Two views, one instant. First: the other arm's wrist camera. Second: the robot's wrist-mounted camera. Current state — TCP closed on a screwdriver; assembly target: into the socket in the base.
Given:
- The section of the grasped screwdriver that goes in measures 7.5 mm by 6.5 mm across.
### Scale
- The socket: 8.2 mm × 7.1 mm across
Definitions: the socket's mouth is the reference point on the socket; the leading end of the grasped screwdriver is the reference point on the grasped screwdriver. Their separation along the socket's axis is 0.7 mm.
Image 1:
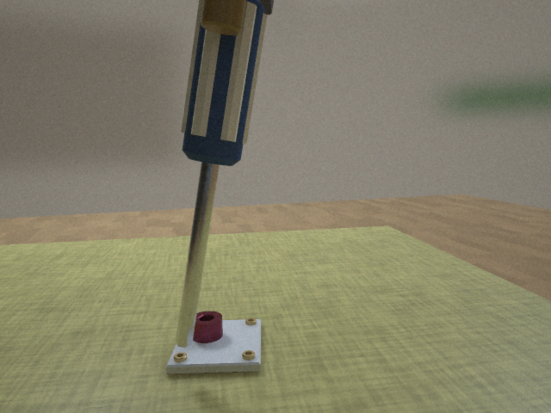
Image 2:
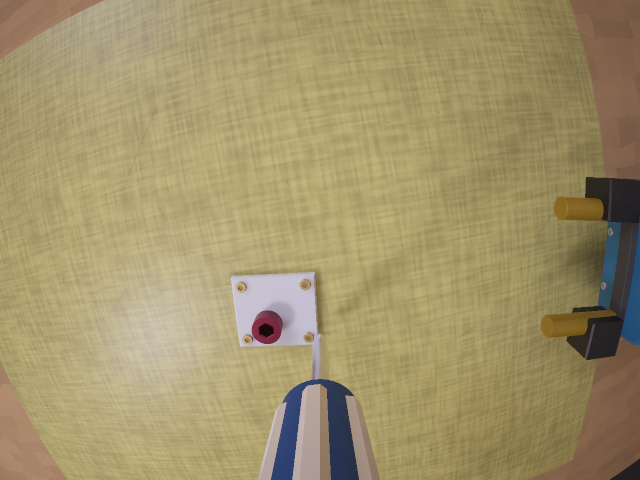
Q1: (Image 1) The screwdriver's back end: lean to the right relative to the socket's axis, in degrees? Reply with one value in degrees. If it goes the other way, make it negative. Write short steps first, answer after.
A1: Tip at (183, 344)
50 mm back along its center line: (199, 236)
If it were straight, that would be at (177, 234)
The difference has a component of 21.9 px to the right
At about 2.4 px/mm, that's 21.9 / 2.4 = 9.1 mm
Its back end leans asin(9.1 / 50) = 10° that way, so its tip points to the left
So: 10
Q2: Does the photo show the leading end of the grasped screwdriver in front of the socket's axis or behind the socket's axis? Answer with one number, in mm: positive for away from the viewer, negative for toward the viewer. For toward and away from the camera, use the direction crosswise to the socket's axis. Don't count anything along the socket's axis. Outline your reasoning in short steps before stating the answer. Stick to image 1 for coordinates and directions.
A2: Image 1: tip at (183, 344), socket at (206, 317)
Image 2: tip at (320, 339), socket at (266, 330)
Let g be the gap along the axis, d the offset away from image 1's camera, and s the offset to the right in image 1
s ≈ -11.4 mm
In image 1 it looks -10.5 mm out along the axis: 0.91 g + 0.41 d + 0.01 s = -10.5
In image 2 it looks 28.9 mm across the axis (right is positive): -0.86 d - 0.51 s = 28.9
Solving: g = 0.7 mm, d = -26.8 mm
So: -26.8
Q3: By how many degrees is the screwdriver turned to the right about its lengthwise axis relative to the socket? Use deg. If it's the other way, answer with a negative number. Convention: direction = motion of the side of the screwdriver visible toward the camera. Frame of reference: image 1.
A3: -3
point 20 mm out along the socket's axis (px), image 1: (204, 280)
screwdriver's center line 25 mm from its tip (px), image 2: (320, 354)
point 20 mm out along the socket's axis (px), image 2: (261, 348)
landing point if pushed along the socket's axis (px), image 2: (320, 339)
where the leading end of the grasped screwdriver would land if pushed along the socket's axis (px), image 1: (183, 345)
